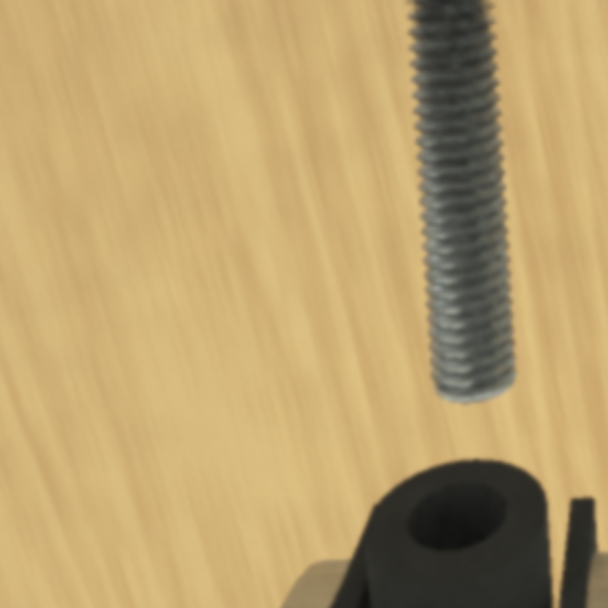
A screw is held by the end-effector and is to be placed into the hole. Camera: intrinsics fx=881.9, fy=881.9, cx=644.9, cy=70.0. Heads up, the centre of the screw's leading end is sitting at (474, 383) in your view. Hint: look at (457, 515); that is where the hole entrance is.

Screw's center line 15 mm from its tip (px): (461, 176)
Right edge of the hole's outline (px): (507, 505)
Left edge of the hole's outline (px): (407, 524)
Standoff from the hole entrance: 7.6 mm
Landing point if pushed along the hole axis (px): (482, 480)
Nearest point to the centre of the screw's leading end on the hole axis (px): (449, 413)
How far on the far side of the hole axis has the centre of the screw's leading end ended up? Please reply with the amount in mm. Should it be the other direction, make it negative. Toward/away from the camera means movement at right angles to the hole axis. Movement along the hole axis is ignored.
3.3
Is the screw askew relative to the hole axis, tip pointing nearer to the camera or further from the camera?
Nearer
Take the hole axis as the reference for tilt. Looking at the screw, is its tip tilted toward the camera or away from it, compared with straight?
toward
